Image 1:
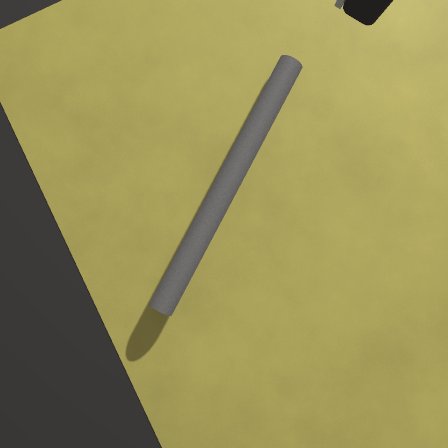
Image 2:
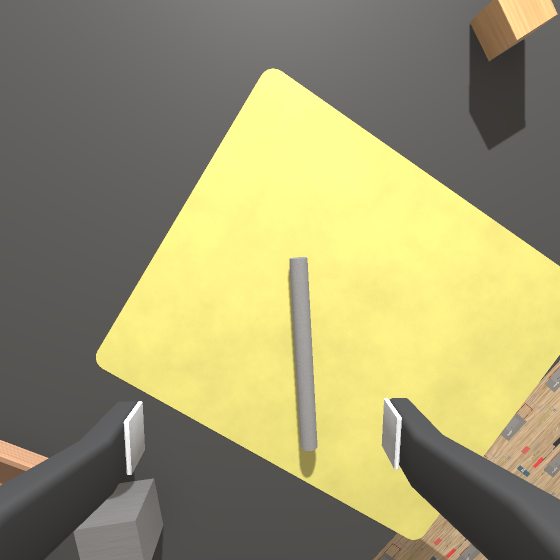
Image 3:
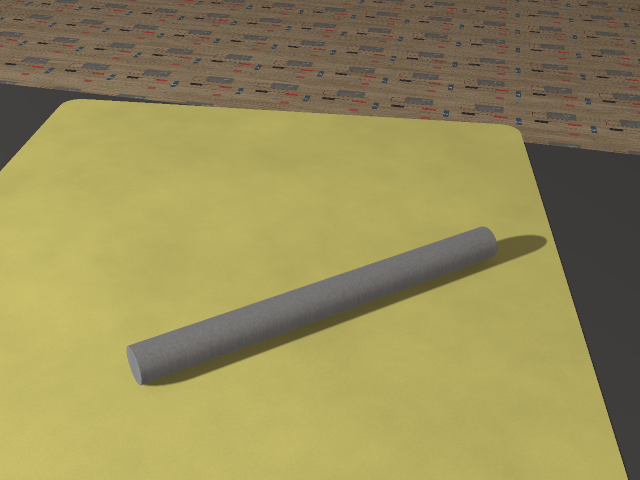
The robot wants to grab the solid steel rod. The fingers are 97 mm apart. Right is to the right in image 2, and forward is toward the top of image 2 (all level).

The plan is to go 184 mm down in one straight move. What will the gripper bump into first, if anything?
Nothing
